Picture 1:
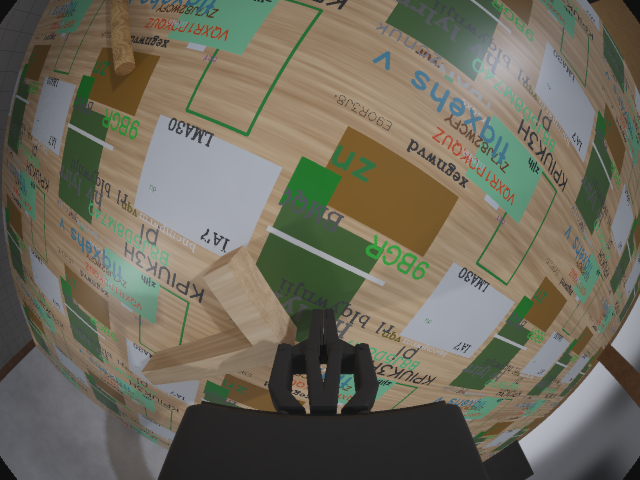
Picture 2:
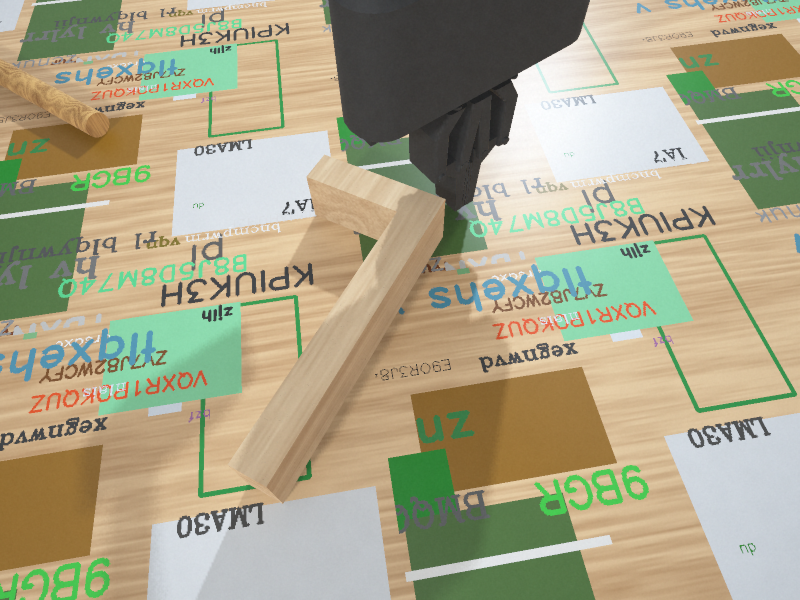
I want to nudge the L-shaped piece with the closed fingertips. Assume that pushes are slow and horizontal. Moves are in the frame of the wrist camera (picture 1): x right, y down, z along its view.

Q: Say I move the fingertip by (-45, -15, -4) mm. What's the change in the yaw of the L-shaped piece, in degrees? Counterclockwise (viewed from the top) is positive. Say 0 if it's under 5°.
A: 13
